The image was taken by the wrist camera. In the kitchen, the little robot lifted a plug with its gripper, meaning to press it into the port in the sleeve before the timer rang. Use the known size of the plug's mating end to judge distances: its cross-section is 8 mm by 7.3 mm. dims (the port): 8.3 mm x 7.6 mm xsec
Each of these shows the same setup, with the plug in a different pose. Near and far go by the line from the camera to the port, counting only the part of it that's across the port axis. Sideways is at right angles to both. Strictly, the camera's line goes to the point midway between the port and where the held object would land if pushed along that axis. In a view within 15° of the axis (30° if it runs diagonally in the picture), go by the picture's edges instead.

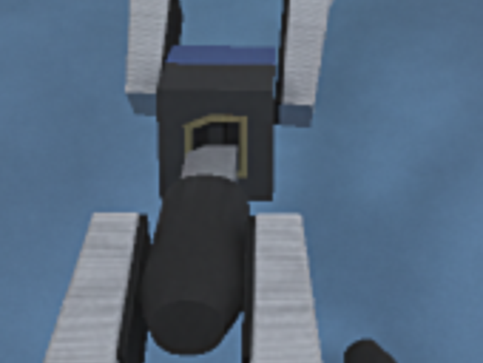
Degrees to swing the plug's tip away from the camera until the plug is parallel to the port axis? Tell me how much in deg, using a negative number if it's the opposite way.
0

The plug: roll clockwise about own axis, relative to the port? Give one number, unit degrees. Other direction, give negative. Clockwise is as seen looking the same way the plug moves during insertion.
0

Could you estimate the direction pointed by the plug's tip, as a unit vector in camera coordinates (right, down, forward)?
[-0.01, -0.37, 0.93]

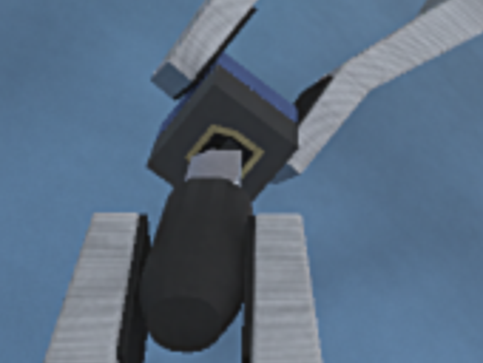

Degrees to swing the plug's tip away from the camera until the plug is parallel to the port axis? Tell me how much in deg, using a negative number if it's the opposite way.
2

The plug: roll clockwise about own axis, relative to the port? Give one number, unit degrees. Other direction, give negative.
-38

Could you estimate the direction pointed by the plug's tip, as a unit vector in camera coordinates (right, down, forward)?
[0.02, -0.34, 0.94]

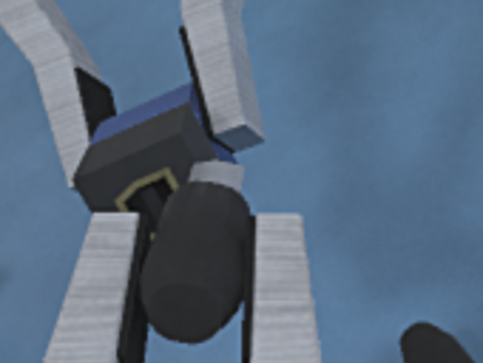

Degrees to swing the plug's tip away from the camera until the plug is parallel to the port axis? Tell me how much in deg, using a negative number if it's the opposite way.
-6

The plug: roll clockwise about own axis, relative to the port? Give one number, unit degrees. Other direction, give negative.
37

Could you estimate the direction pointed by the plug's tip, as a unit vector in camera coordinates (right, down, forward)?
[0.00, -0.27, 0.96]

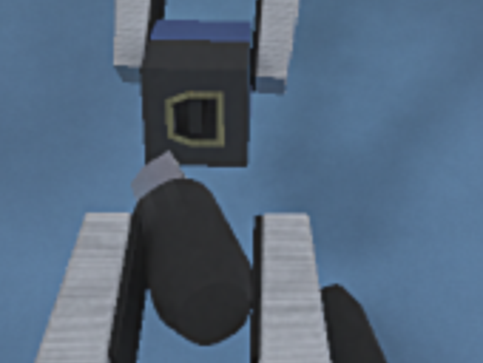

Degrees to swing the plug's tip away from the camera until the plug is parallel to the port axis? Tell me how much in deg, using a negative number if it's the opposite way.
-13

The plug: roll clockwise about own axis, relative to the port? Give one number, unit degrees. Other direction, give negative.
-28

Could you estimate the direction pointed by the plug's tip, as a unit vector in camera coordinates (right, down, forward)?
[-0.26, -0.28, 0.92]

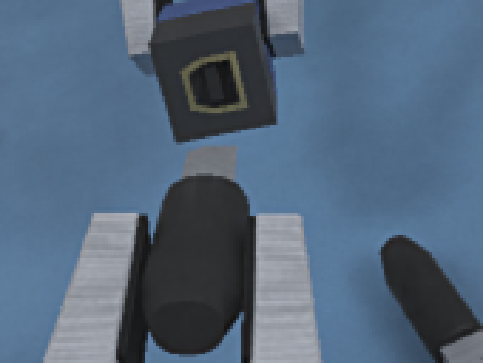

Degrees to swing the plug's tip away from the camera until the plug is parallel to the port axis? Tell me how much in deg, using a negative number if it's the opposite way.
-2

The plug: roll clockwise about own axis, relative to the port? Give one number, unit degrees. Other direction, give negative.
13

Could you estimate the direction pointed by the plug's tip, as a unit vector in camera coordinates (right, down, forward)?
[-0.01, -0.37, 0.93]

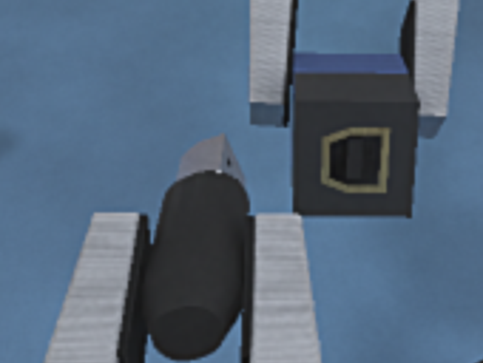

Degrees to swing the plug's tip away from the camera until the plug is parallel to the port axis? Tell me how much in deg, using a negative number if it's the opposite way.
2

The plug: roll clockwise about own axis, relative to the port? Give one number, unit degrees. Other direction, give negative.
-22

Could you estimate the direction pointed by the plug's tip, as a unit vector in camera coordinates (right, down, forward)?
[-0.01, -0.41, 0.91]

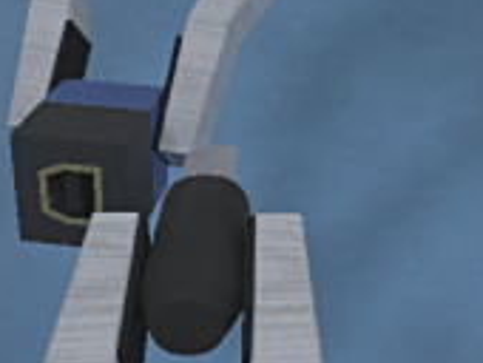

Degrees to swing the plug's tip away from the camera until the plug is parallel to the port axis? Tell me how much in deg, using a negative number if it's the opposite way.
-7

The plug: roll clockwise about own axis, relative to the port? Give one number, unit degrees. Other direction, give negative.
-1

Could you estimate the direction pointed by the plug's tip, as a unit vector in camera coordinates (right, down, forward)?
[-0.01, -0.37, 0.93]

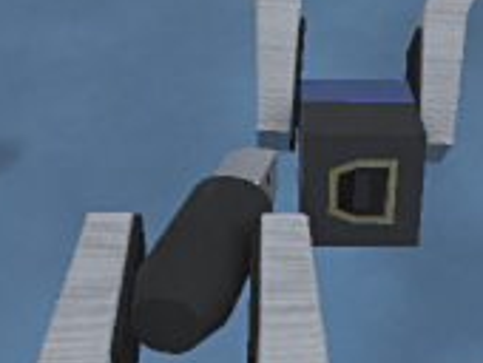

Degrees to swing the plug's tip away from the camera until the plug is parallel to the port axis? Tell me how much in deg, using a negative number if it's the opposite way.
-3

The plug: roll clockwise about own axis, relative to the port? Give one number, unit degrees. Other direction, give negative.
0

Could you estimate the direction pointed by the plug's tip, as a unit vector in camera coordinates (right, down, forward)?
[0.19, -0.35, 0.92]
